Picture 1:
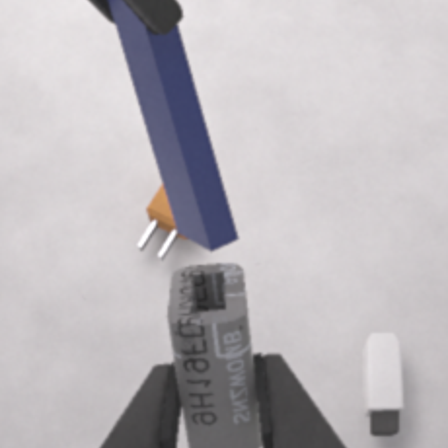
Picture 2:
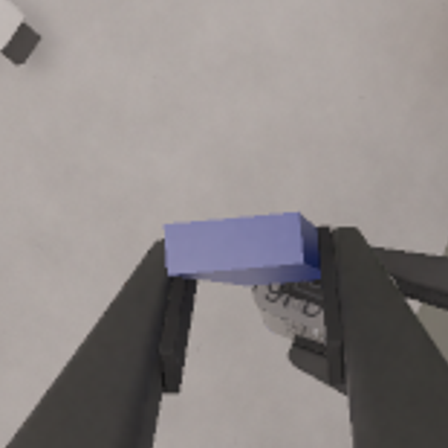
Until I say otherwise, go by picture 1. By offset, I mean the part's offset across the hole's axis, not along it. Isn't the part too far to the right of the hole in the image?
Yes
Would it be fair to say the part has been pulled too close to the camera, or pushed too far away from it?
pushed
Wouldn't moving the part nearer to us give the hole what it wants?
Yes
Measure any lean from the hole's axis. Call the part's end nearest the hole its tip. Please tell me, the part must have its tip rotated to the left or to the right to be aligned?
To the left.
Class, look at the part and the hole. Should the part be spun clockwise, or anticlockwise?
clockwise
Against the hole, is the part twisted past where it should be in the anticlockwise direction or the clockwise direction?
anticlockwise
